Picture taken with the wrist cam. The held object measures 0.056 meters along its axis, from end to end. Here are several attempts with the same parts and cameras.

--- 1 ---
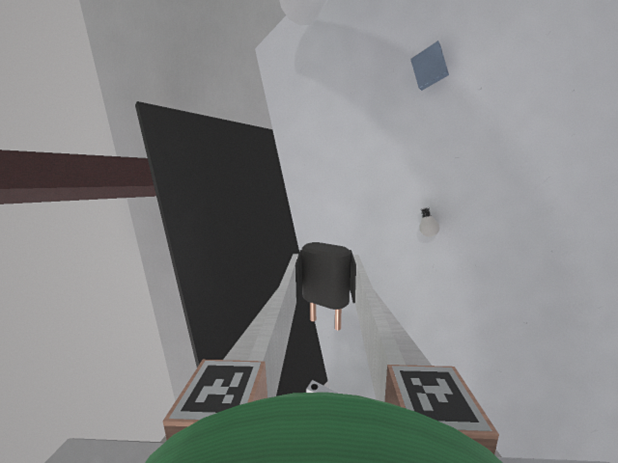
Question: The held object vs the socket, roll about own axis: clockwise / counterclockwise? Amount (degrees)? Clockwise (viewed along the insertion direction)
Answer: 0.0°
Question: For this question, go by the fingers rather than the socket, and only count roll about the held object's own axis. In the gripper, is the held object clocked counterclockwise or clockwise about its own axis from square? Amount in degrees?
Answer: 27.7° clockwise
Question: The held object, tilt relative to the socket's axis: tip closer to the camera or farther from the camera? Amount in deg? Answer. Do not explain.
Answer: 0.1° farther
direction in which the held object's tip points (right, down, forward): [0.01, 0.97, 0.24]

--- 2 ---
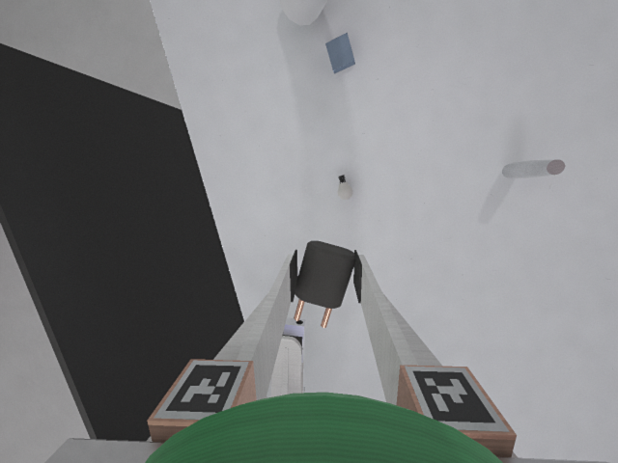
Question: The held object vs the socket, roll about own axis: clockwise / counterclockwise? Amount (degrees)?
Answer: 3.4° counterclockwise
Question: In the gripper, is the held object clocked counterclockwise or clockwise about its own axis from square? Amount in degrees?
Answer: 0.2° counterclockwise
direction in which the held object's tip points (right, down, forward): [-0.26, 0.94, 0.22]

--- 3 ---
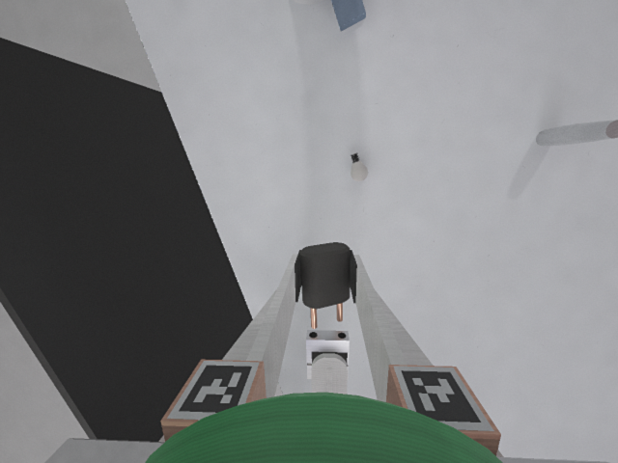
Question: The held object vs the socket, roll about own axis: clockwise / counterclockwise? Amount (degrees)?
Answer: 21.9° counterclockwise
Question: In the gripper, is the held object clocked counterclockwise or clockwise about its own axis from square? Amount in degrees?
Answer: 21.9° counterclockwise
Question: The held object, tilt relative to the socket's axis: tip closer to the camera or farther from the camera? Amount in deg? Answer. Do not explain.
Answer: 2.9° closer
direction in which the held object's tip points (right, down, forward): [0.04, 0.97, 0.25]

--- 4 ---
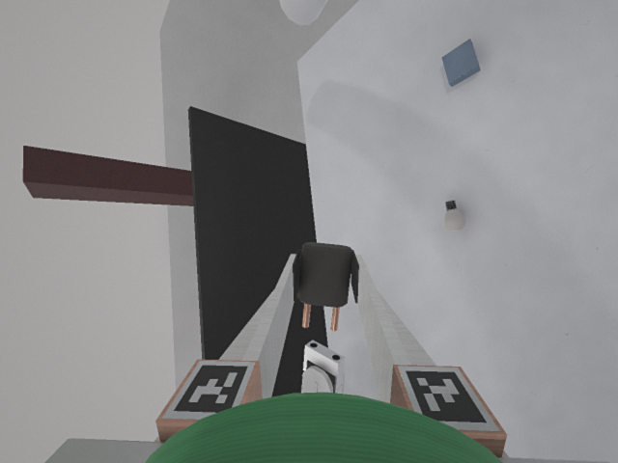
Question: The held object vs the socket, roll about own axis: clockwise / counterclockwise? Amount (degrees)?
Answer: 34.1° counterclockwise
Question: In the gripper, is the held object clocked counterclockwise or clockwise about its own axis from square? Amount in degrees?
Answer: 0.3° clockwise
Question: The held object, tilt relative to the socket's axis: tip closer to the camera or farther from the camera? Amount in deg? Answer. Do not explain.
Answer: 2.3° closer
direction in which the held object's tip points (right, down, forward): [-0.09, 0.99, 0.09]

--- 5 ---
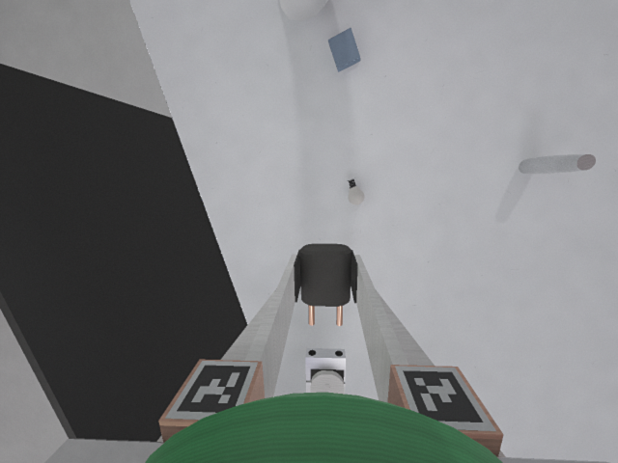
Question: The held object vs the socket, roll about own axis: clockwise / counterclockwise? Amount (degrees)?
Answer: 0.0°
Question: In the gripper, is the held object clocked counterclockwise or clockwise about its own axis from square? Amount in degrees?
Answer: 0.0°
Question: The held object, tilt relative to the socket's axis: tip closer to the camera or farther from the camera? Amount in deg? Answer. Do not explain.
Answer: 0.0°
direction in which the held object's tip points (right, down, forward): [0.01, 0.97, 0.23]
